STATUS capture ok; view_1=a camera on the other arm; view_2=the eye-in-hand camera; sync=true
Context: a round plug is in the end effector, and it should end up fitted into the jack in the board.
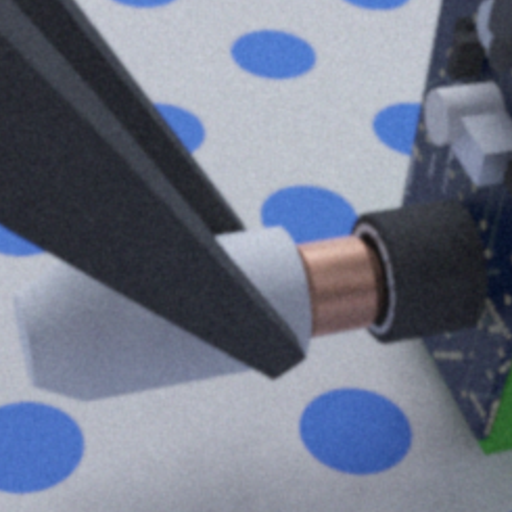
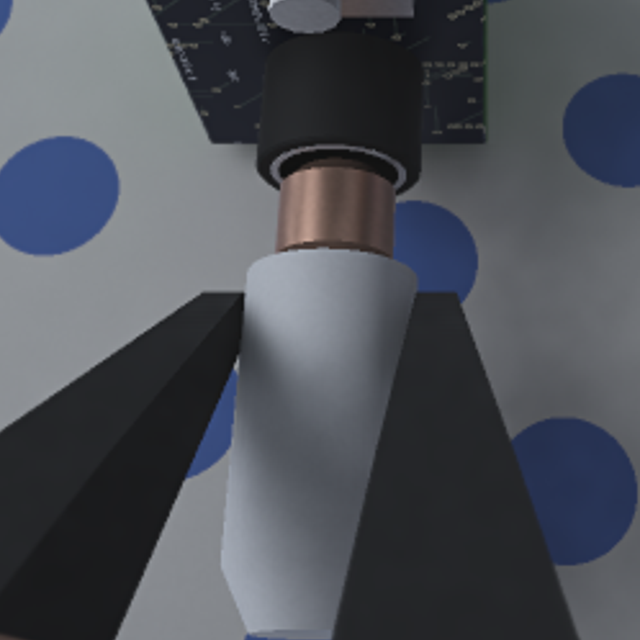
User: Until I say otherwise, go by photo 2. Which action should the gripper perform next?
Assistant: It's lined up and straight, so guide it straight in.
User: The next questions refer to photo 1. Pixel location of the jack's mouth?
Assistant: (371, 279)
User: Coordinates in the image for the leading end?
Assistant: (370, 280)
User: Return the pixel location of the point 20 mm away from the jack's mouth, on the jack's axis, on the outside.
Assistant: (252, 300)
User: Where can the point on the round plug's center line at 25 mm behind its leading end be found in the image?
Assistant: (220, 306)
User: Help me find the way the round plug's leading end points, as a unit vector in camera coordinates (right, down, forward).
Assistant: [0.93, -0.20, 0.29]
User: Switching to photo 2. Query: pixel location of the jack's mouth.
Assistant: (338, 173)
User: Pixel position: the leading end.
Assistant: (339, 175)
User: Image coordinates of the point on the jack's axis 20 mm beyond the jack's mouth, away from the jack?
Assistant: (329, 323)
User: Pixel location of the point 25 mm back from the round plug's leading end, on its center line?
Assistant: (327, 365)
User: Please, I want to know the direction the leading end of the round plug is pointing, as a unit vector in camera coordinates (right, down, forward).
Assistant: [0.00, -0.89, 0.45]
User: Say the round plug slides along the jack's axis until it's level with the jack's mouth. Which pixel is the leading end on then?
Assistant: (339, 174)
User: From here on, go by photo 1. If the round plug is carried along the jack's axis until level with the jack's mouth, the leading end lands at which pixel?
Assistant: (371, 280)
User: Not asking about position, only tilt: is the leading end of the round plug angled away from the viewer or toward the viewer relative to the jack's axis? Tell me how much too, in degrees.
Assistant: 0°
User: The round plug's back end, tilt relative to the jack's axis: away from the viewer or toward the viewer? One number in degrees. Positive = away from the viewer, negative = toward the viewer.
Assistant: 0
